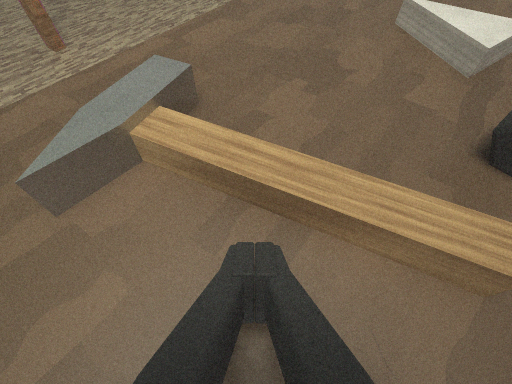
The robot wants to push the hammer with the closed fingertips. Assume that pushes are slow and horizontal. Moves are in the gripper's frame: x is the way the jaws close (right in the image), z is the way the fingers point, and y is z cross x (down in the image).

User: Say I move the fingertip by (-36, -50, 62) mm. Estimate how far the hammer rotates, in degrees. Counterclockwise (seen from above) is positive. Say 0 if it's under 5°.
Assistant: 28

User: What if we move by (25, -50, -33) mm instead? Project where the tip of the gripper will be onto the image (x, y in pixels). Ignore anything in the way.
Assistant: (350, 156)

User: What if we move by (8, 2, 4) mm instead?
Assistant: (271, 263)

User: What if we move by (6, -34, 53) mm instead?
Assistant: (265, 164)

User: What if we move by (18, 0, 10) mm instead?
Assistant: (294, 251)
